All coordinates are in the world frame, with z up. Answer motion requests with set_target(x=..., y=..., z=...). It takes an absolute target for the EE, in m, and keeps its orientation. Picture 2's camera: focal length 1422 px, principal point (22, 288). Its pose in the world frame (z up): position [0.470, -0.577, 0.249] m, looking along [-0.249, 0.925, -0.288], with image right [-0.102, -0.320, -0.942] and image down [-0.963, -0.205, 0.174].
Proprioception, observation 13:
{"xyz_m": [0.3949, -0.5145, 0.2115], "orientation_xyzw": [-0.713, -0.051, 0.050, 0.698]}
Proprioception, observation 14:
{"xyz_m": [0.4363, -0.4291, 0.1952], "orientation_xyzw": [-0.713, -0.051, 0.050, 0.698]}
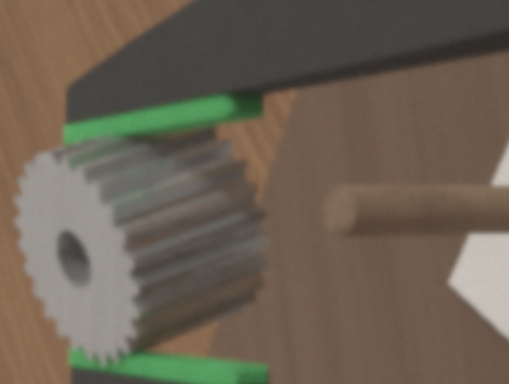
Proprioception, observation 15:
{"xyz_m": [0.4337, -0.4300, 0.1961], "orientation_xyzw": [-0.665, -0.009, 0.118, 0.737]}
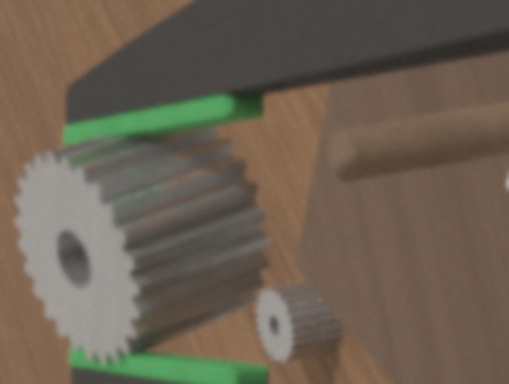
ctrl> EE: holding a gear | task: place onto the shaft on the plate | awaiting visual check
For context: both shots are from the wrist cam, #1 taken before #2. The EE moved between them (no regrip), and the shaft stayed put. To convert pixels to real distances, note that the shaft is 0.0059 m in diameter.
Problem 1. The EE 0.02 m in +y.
set_target(x=0.4337, y=-0.4100, z=0.1961)
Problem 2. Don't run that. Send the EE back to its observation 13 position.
set_target(x=0.3949, y=-0.5145, z=0.2115)
